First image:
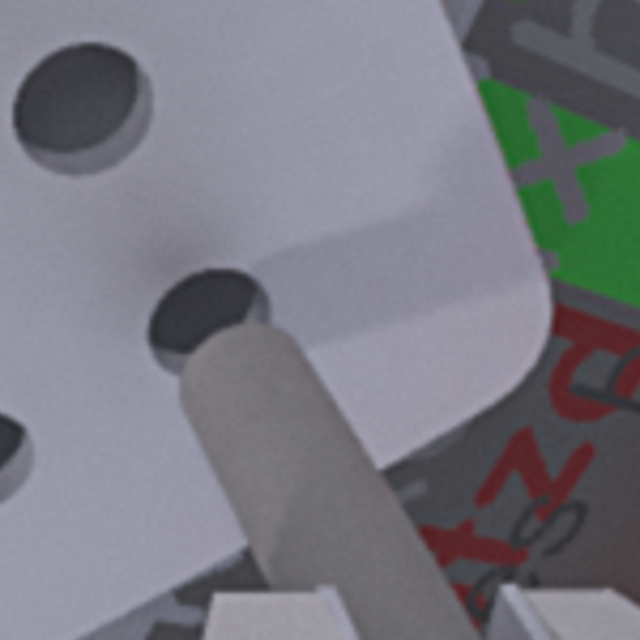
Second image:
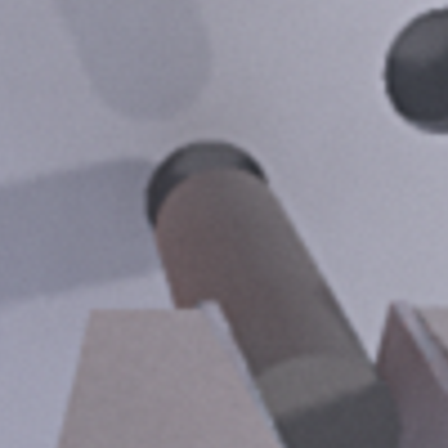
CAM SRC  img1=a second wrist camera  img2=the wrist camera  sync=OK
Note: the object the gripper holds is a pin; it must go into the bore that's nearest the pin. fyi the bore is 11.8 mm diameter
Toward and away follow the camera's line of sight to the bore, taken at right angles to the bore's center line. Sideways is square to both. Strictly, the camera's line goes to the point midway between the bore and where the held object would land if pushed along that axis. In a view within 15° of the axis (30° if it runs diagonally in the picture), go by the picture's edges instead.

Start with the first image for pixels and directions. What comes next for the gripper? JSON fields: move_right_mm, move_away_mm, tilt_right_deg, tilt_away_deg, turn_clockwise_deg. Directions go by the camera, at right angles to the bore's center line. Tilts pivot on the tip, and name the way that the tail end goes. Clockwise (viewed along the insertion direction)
{"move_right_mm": 0.0, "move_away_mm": -0.1, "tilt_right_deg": 0, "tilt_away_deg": 0, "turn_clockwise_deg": 0}
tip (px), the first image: [242, 380]
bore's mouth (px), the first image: [210, 325]
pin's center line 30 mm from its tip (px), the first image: [375, 620]
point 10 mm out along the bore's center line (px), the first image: [246, 387]
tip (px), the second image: [220, 231]
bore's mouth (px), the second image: [207, 202]
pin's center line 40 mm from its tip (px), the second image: [306, 432]
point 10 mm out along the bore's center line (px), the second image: [223, 237]
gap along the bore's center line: 8.8 mm
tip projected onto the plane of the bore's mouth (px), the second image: [207, 201]
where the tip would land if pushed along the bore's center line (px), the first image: [210, 326]
